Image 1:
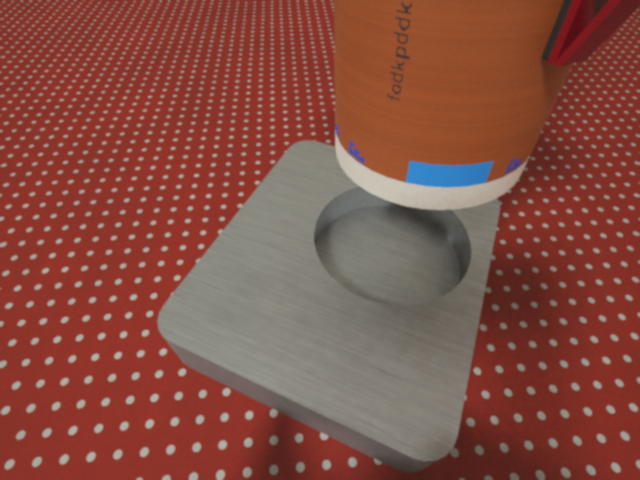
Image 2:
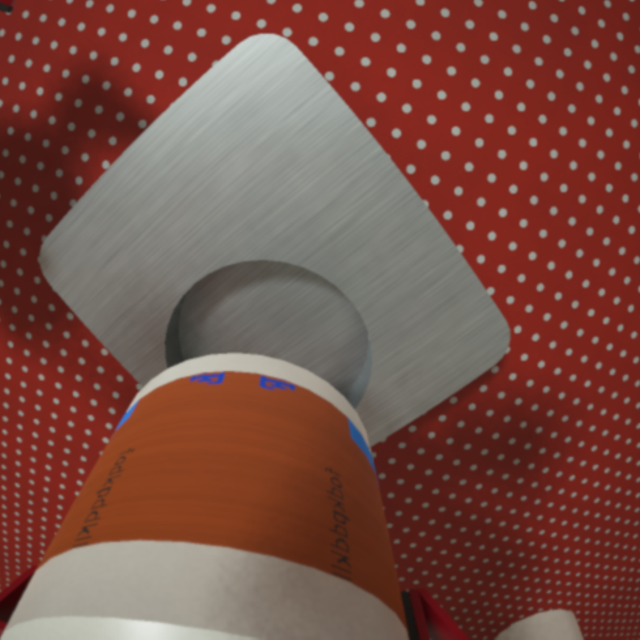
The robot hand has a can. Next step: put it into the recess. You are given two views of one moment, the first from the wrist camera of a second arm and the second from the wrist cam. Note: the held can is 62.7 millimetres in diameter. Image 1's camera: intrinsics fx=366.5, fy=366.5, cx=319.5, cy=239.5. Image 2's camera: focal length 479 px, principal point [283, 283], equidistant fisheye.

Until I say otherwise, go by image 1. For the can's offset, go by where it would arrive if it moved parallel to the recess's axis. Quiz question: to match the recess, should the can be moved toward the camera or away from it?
Toward it
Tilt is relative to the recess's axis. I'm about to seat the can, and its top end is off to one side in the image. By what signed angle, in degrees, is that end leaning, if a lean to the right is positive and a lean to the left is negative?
-3°
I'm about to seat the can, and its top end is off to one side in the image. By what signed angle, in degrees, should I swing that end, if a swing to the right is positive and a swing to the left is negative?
3°
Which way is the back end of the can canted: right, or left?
It's canted left.
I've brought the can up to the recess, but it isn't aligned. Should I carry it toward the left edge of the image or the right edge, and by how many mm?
The left edge, 4.0 mm
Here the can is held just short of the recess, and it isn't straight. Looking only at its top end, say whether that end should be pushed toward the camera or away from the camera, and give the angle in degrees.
Toward the camera, 2°
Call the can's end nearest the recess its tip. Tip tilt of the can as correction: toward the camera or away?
As correction, the tip should be tilted 2° away from the camera.
